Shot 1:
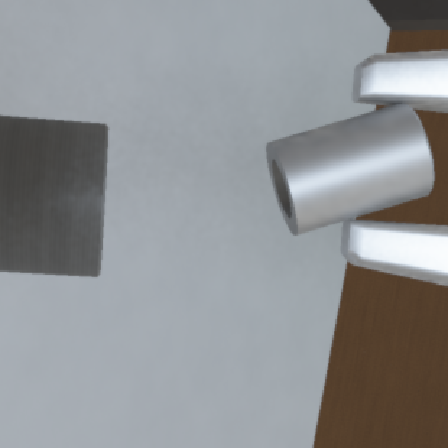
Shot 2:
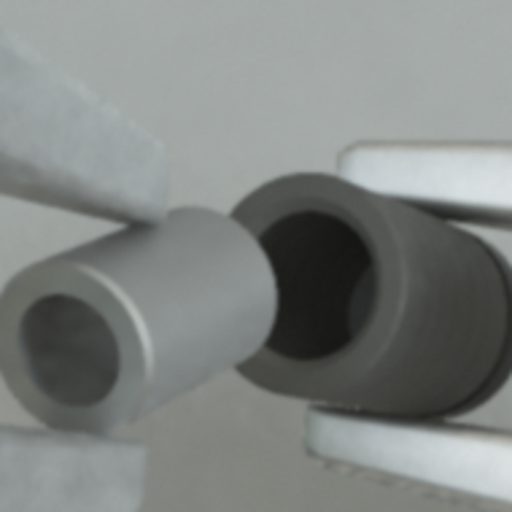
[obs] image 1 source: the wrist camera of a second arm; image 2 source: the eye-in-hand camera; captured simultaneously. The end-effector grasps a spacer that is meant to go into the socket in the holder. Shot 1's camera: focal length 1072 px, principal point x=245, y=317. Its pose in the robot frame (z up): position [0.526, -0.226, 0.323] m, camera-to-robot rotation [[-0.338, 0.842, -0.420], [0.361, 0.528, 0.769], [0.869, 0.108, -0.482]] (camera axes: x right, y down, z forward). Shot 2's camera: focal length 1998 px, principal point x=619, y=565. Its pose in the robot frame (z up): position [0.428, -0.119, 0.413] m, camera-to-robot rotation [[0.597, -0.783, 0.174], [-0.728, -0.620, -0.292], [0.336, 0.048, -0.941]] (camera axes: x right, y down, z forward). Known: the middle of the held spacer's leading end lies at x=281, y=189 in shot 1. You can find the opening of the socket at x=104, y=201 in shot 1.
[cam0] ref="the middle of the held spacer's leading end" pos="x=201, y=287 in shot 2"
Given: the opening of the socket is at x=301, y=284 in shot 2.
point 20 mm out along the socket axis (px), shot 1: x=257, y=212
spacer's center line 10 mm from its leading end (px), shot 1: x=354, y=167
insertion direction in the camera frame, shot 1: [-0.99, -0.06, -0.15]
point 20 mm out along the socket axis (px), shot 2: x=183, y=250
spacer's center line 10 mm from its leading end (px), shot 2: x=133, y=320
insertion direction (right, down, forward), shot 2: [0.30, 0.00, 0.95]
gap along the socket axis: 22 mm
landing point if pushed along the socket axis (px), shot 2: x=332, y=321
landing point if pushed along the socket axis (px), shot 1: x=106, y=176

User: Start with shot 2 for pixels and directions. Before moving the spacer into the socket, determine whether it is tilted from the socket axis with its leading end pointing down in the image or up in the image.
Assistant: up

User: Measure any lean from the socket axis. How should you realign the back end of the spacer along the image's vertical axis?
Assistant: Tilt it up

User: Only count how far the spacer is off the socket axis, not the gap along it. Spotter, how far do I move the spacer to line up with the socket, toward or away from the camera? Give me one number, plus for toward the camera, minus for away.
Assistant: -4 mm

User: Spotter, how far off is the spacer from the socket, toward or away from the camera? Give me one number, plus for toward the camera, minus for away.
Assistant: +4 mm

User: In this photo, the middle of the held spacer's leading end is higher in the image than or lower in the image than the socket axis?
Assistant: lower

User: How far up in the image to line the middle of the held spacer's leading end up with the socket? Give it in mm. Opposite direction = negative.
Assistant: 2

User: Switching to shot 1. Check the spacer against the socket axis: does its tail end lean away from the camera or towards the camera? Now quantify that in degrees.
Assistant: 0 deg
